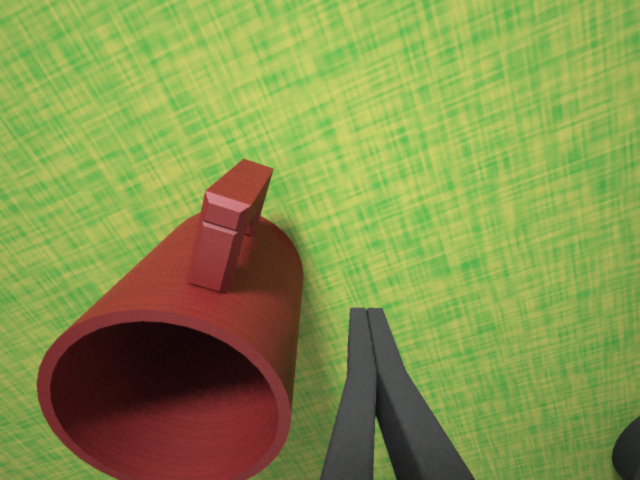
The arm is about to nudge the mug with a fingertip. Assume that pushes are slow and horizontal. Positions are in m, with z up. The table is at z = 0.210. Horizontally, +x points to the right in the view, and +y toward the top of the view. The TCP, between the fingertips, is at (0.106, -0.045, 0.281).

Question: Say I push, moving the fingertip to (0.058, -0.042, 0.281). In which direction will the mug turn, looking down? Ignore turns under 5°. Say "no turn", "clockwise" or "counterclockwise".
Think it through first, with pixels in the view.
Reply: The push goes from (364, 326) to (197, 317).
In the view, it goes mostly left.
The center of mass is at (216, 304). Projected to the push's height, it's at (184, 369).
The push's line passes above the center of mass.
Pushing left, above the center of mass, turns it counterclockwise.
Answer: counterclockwise

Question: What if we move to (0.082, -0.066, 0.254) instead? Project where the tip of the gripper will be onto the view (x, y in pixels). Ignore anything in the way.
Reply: (290, 326)

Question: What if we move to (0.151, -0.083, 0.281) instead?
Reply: (494, 420)
